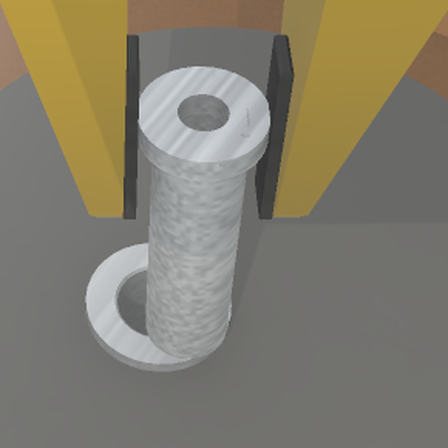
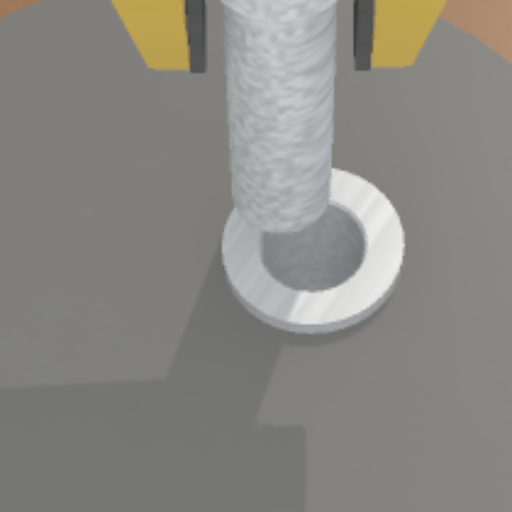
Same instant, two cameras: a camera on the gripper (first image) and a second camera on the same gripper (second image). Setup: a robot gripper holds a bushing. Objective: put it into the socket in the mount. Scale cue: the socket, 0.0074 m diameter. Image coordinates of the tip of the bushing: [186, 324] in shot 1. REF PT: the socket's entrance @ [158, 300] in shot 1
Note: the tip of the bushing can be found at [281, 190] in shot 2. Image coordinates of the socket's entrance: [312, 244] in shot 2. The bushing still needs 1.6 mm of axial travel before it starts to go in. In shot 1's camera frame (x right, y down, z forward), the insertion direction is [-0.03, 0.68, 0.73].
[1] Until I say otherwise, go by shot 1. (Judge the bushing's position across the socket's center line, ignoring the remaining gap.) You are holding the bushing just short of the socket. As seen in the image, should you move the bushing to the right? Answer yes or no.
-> No
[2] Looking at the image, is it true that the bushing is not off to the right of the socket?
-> No
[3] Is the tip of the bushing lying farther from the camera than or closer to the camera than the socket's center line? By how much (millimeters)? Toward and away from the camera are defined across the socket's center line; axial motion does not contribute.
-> 3 mm closer
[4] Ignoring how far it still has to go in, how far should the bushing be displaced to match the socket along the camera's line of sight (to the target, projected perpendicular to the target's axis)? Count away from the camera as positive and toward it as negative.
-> +3 mm
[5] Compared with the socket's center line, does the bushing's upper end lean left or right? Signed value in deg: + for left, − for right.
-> 2
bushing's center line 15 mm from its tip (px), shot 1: [195, 214]
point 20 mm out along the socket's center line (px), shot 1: [175, 154]
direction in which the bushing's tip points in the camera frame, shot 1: [0.00, 0.69, 0.72]
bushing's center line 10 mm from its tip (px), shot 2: [280, 104]
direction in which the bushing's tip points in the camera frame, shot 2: [0.01, 0.30, 0.95]
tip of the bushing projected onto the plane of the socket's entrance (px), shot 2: [282, 203]
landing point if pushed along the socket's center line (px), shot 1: [184, 334]
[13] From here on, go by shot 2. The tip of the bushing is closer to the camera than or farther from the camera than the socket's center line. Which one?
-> farther
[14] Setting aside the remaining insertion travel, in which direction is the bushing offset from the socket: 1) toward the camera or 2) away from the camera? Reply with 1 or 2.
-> 2
